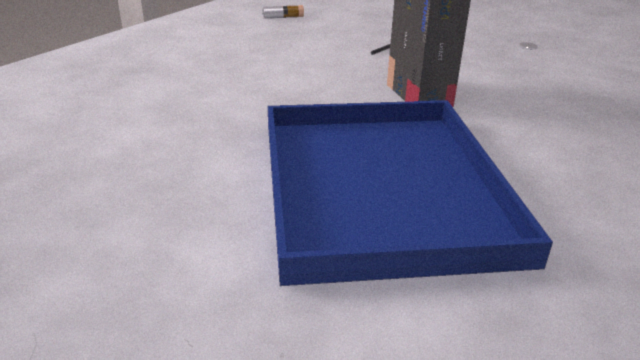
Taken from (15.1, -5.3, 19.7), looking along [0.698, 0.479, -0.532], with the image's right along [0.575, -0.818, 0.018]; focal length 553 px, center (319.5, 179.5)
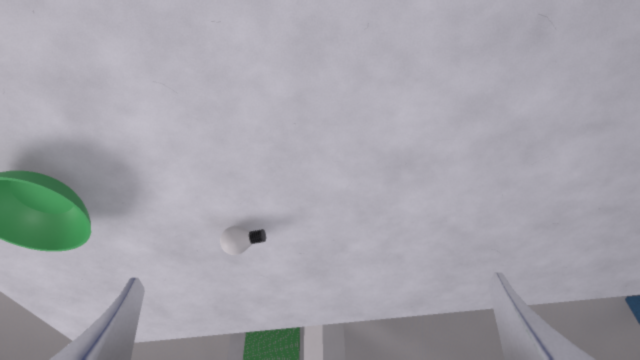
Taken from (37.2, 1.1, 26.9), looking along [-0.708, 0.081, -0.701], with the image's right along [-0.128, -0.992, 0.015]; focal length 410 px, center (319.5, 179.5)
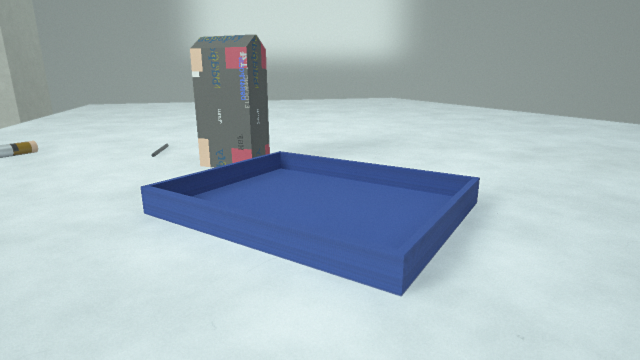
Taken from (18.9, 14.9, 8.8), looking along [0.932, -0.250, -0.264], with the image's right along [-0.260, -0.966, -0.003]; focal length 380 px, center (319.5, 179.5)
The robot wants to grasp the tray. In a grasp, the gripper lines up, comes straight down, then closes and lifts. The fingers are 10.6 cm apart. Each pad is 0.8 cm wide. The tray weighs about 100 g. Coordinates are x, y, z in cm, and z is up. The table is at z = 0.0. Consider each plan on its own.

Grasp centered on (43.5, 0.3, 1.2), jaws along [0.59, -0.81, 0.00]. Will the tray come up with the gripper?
Yes

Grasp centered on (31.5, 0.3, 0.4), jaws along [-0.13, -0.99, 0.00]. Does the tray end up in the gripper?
No
